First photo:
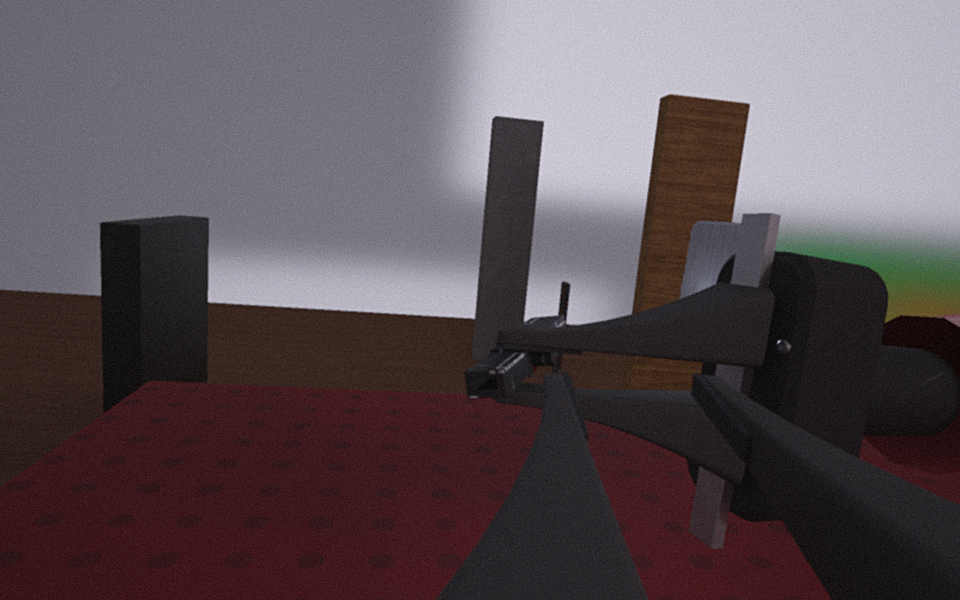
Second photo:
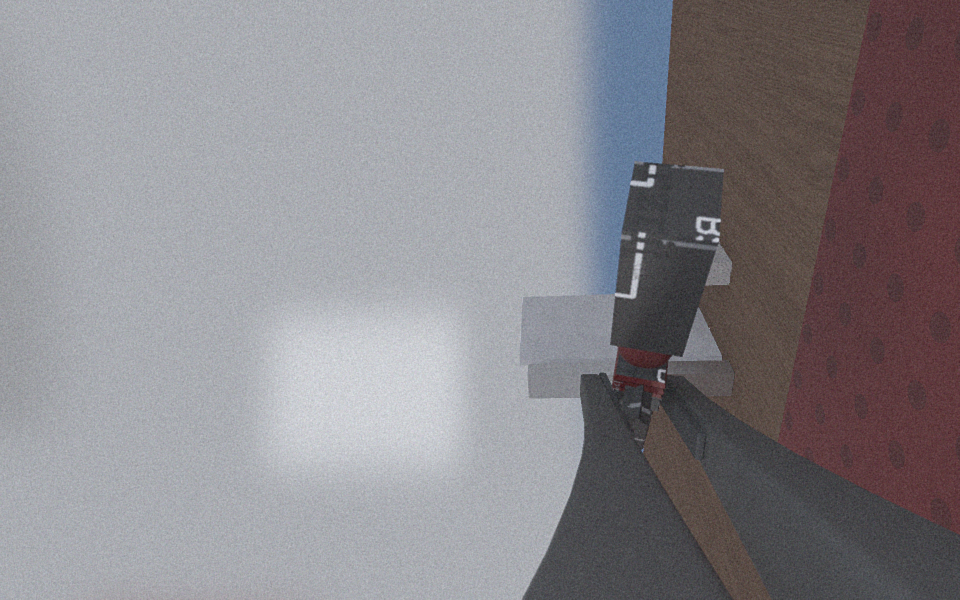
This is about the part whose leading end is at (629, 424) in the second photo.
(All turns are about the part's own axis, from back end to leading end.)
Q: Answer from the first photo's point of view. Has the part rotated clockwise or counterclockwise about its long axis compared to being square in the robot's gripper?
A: Counterclockwise

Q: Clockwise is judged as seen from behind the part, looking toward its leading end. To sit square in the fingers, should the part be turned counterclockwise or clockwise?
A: Counterclockwise
